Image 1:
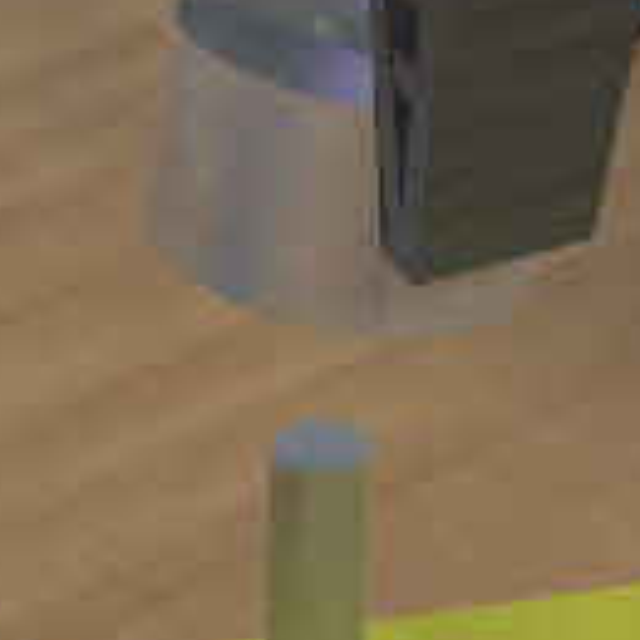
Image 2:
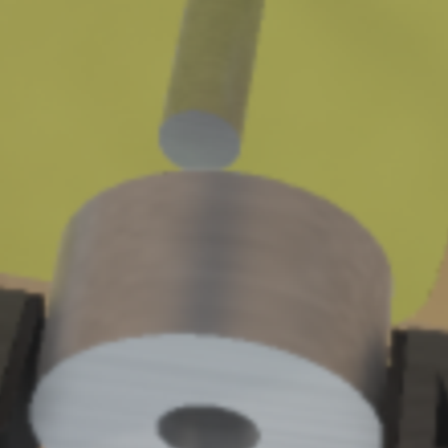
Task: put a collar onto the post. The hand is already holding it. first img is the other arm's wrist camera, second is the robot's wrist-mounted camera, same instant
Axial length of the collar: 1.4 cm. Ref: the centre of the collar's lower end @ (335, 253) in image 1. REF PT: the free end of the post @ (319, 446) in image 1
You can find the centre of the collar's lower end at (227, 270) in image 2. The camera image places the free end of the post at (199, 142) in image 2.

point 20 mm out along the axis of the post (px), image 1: (325, 155)
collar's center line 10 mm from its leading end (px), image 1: (364, 101)
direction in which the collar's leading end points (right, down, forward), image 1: [-0.16, 0.88, 0.46]
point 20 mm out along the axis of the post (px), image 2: (165, 327)
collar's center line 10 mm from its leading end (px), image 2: (214, 383)
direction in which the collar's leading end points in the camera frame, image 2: [0.00, -0.84, 0.54]
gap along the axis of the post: 11.3 mm
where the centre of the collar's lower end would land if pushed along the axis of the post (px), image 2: (243, 169)
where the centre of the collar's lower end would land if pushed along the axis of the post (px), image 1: (331, 413)
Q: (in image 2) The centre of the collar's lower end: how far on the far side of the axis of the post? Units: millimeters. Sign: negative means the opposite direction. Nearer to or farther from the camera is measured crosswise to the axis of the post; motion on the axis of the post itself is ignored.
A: 1.9
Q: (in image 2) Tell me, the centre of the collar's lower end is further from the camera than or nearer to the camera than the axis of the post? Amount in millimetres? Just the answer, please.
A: 1.9 mm further
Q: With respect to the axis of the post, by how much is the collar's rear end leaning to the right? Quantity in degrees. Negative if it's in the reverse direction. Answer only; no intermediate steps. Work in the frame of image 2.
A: 2.0
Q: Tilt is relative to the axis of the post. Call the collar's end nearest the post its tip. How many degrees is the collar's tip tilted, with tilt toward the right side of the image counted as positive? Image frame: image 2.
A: -2.0°
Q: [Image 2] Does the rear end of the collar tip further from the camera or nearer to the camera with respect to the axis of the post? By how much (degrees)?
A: 9.8 degrees further
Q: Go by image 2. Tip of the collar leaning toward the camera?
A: Yes
